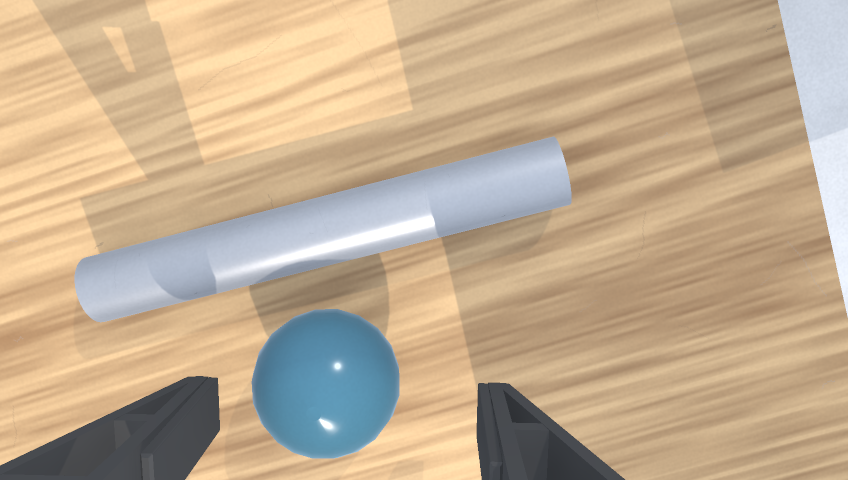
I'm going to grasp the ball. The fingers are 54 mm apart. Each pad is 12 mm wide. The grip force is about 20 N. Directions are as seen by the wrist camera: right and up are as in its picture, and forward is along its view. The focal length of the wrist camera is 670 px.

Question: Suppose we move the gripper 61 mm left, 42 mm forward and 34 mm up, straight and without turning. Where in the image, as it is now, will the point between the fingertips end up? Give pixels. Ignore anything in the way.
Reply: (141, 243)

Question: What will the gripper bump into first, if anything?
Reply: The ball
